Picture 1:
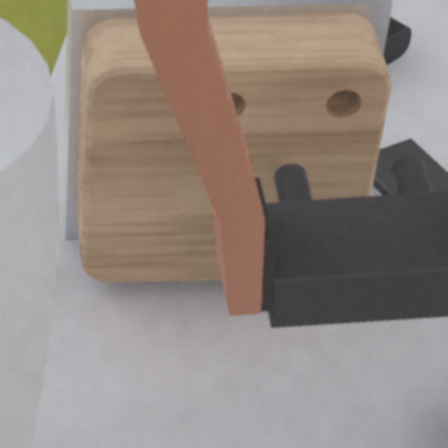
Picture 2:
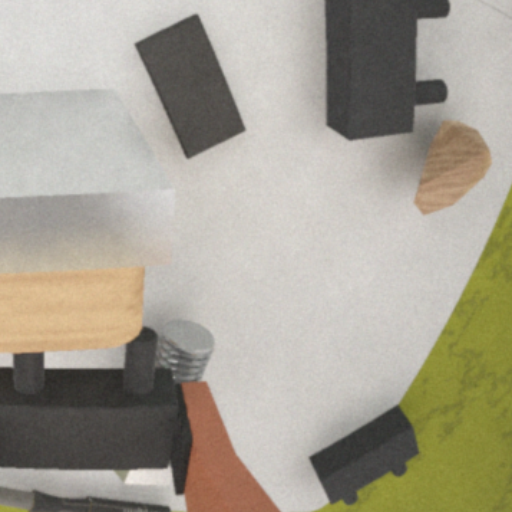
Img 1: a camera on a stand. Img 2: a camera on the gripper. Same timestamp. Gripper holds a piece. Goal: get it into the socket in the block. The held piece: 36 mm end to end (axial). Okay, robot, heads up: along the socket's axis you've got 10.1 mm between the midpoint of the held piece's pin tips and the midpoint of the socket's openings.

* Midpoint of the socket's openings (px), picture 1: [285, 105]
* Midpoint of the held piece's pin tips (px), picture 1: [348, 169]
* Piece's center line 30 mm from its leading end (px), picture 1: [374, 274]
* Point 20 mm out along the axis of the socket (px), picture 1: [302, 168]
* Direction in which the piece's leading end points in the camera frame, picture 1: [-0.01, -0.68, 0.73]
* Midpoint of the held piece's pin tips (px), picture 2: [85, 334]
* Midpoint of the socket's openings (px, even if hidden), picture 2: [22, 322]
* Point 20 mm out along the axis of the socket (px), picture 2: [27, 402]
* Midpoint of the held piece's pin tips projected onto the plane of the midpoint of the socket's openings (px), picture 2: [85, 293]
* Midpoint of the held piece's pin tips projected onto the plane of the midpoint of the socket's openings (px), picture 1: [339, 138]
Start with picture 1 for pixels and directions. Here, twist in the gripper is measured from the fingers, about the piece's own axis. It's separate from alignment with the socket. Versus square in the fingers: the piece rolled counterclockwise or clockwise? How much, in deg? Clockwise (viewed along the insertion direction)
Counterclockwise, 1°
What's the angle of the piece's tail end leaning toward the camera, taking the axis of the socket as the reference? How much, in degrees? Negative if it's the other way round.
-1
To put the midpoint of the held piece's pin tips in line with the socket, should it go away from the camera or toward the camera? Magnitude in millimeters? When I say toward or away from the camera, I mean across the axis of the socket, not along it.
Toward, 12.5 mm
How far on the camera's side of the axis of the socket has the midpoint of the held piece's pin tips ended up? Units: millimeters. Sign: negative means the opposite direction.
-12.5
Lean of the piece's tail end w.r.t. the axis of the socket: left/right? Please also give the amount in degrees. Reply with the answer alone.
Left, 1°
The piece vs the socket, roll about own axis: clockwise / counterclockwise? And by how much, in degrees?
Counterclockwise, 4°
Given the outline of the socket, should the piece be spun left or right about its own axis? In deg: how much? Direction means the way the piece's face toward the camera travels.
Right, 4°
